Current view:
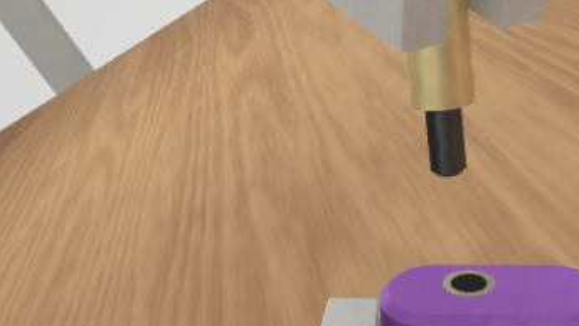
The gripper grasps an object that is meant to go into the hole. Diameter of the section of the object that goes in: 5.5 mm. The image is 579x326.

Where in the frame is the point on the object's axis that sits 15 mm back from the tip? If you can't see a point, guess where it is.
[440, 75]

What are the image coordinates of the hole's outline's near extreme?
[469, 292]

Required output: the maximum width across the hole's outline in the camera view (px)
37 px

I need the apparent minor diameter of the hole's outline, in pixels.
19 px

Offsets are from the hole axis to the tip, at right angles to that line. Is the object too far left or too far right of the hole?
left

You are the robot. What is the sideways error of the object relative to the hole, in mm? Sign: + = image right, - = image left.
-3 mm

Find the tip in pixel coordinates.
[448, 172]

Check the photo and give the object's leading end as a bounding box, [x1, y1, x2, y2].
[436, 168, 461, 177]

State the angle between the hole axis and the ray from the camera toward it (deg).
60 degrees

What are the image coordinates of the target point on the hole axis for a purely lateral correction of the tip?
[468, 183]

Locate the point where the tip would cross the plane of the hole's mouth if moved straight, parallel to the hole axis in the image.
[450, 271]

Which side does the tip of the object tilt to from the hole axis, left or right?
Right

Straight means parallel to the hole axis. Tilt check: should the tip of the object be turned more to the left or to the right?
left

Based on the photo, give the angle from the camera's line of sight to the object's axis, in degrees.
71 degrees

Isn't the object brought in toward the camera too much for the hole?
No

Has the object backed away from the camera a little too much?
Yes

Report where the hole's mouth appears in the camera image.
[469, 283]

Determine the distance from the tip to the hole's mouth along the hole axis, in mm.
17 mm

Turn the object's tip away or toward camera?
away

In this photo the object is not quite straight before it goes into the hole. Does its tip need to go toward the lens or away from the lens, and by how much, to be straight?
Away from the lens, 5°

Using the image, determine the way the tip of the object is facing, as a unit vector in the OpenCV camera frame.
[0.10, 0.94, 0.33]
